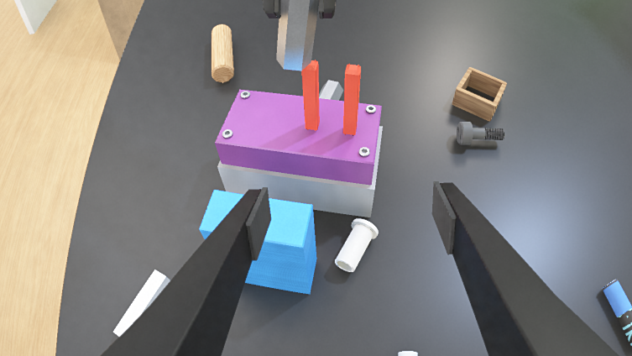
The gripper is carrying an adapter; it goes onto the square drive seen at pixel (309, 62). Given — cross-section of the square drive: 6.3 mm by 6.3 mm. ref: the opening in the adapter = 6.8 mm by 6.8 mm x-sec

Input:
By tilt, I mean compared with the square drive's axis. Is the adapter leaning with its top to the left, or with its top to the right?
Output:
Top to the right

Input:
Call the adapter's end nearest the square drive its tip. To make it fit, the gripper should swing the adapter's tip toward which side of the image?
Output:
Right

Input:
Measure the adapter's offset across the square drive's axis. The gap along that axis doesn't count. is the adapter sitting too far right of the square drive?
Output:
no

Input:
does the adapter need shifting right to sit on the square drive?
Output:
yes

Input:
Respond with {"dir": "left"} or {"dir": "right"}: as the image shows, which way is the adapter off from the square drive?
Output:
{"dir": "left"}

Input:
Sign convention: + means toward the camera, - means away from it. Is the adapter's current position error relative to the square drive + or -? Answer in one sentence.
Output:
The error is +.

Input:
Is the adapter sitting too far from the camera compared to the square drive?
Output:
No

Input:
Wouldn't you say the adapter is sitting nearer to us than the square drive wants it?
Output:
Yes

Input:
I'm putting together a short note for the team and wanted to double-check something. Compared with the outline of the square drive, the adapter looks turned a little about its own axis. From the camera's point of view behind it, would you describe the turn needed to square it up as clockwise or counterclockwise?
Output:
Clockwise
